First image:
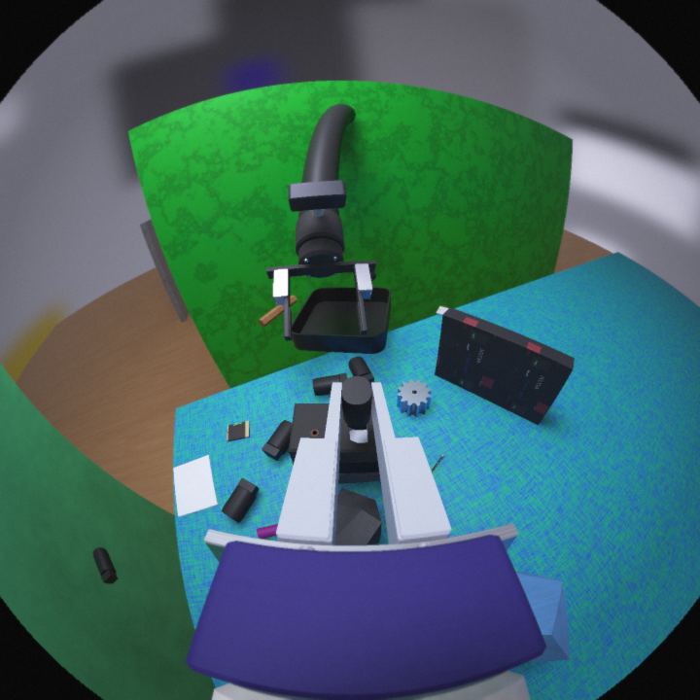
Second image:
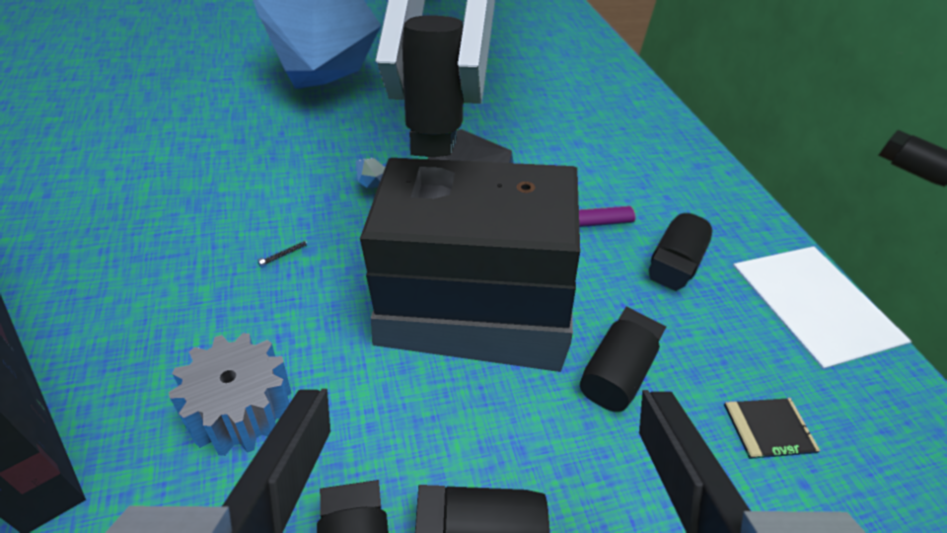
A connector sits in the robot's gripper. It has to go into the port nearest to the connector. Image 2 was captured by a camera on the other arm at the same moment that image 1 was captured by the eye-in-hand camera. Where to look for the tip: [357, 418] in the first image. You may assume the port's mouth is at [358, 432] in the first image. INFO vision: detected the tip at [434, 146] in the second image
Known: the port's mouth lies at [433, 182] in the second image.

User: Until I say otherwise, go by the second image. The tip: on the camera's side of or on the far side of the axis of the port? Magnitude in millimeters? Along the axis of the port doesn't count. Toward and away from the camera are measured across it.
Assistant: camera's side, 1.7 mm
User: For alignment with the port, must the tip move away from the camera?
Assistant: yes
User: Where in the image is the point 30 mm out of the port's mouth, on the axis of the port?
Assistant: [428, 115]
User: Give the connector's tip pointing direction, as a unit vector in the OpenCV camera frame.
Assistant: [-0.03, 0.81, 0.59]
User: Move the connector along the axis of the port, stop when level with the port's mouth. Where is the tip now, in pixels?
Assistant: [437, 185]
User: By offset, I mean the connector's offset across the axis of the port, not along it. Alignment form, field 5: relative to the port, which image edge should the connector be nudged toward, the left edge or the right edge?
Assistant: Left edge
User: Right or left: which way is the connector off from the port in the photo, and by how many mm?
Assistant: Right, 1.4 mm
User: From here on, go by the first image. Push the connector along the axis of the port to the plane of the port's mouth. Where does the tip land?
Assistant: [356, 430]
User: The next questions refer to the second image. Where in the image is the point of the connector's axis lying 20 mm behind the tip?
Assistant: [434, 93]
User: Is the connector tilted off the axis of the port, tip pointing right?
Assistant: no
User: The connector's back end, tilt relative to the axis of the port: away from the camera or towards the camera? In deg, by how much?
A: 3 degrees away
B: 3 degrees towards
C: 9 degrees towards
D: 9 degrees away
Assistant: D
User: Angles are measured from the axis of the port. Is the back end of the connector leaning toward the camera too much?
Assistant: No
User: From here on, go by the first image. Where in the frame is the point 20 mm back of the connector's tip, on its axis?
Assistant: [356, 406]
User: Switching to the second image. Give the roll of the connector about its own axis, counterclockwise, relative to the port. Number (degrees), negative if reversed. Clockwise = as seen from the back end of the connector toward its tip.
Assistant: -1
